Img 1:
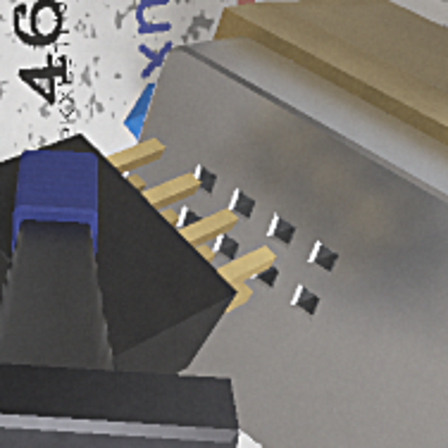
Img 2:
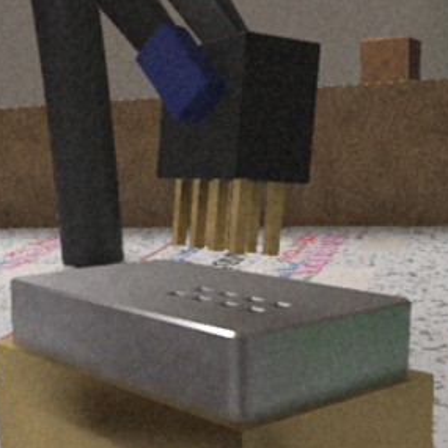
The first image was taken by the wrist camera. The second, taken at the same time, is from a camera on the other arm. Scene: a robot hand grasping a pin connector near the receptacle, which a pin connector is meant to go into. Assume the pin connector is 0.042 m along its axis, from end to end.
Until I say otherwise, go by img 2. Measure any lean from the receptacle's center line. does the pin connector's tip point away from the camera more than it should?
no

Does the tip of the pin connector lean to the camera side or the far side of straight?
It leans to the camera side, by 5°.

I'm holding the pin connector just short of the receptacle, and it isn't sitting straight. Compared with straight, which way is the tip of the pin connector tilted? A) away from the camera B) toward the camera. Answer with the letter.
B

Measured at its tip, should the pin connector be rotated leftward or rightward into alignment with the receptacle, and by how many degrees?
Rightward, 4°

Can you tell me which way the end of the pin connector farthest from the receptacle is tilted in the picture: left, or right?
Right

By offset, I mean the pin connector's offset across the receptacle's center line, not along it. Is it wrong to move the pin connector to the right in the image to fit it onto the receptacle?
No

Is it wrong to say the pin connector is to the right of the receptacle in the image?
Yes

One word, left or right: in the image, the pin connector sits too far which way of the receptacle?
left

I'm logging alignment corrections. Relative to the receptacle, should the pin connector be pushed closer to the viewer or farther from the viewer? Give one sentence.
It should be pushed farther from the viewer.

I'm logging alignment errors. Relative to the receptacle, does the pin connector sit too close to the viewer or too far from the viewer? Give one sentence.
It sits too close to the viewer.
